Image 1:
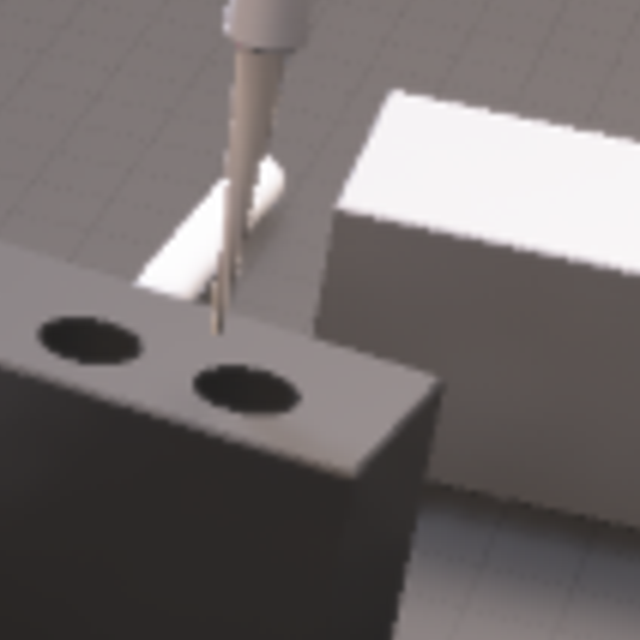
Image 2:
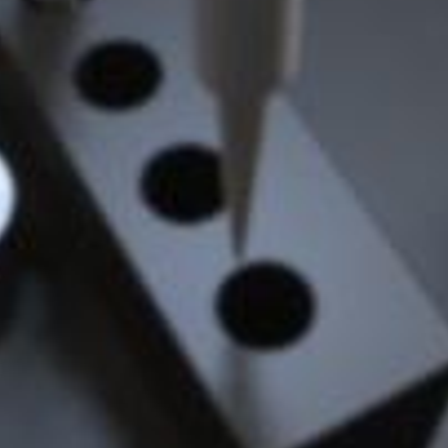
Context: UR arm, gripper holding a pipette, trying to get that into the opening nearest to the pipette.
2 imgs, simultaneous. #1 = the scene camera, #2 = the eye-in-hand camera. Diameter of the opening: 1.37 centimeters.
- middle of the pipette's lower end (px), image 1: (216, 332)
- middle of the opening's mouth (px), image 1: (246, 390)
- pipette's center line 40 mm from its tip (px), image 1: (265, 41)
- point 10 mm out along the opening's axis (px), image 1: (258, 320)
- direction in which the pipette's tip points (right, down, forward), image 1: [-0.11, 0.87, 0.48]
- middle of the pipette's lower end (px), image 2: (238, 256)
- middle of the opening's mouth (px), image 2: (265, 305)
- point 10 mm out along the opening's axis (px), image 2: (268, 270)
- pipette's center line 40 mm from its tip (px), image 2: (243, 65)
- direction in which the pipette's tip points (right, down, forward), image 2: [0.01, 0.53, 0.85]
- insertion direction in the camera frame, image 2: [0.01, 0.53, 0.85]
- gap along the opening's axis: 7 mm
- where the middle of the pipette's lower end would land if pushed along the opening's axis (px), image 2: (237, 282)
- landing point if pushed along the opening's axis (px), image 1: (207, 383)

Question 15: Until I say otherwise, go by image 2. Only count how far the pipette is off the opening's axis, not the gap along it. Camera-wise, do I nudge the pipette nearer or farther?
nearer

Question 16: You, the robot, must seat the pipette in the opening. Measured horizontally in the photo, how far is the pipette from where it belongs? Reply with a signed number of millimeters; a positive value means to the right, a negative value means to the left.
-4 mm

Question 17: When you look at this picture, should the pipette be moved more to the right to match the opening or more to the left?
right

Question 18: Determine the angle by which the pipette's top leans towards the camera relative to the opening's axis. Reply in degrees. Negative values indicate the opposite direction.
0
